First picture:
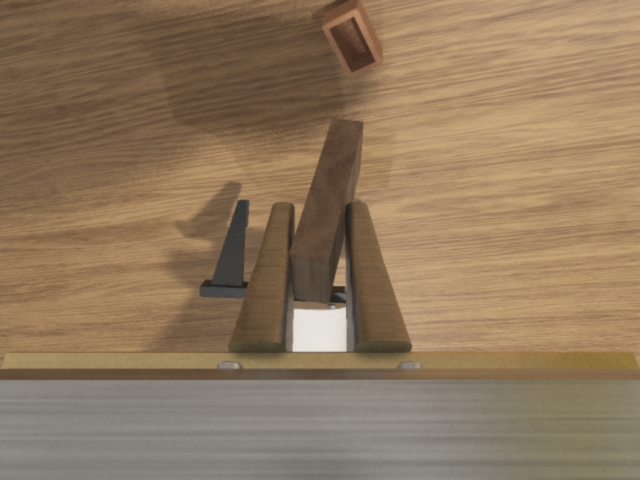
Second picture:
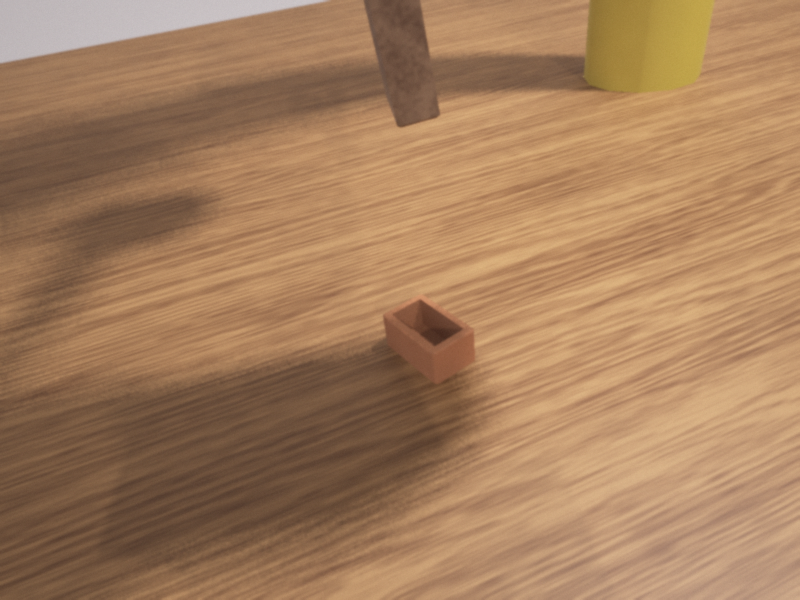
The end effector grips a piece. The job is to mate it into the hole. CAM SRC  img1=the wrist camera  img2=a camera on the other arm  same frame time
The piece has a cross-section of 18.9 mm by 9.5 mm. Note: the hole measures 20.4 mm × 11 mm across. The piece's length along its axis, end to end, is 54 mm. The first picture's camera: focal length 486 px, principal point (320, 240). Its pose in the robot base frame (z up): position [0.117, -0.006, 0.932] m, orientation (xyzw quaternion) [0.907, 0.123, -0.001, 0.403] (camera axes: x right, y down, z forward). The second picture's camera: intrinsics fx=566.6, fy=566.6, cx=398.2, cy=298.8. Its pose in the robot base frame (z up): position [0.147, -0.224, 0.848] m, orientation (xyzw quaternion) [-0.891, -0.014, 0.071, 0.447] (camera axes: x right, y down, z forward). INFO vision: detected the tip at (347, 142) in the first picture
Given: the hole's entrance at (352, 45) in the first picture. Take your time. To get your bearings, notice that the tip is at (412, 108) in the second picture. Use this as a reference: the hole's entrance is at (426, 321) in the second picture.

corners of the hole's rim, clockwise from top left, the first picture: (328, 29), (354, 16), (375, 61), (351, 72)
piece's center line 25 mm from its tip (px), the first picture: (331, 199)
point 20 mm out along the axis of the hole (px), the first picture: (349, 70)
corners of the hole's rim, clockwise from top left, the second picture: (391, 314), (420, 298), (464, 328), (434, 346)
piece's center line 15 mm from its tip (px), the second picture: (398, 40)
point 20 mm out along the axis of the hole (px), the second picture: (420, 264)
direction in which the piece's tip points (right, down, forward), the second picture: [0.21, 0.73, 0.64]
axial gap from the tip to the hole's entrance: 63.1 mm
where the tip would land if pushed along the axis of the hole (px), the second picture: (433, 323)
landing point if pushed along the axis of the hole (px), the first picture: (357, 49)
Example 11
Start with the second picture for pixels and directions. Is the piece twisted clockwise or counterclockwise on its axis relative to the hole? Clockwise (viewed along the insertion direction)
clockwise
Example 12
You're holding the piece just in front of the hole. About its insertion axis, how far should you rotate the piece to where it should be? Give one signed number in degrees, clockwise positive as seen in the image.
-28.7°
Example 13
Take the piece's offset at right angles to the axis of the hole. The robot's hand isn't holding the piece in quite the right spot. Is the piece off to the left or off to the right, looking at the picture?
It's off to the right.
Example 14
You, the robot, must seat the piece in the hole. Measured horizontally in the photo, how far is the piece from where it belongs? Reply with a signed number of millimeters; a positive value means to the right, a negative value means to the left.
+2.0 mm
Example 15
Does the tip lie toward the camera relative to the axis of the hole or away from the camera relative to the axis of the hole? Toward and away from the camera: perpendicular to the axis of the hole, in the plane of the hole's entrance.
toward
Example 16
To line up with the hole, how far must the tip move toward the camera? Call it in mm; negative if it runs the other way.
-1.1
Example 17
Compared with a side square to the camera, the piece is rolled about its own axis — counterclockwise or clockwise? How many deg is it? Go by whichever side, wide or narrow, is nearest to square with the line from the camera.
5.0 degrees counterclockwise
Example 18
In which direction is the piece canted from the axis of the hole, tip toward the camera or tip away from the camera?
away
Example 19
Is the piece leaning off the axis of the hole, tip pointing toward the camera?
no
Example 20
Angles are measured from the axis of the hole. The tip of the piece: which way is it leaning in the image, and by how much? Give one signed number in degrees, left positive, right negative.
-5.9°
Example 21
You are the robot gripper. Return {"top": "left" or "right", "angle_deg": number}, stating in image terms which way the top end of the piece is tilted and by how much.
{"top": "left", "angle_deg": 5.9}
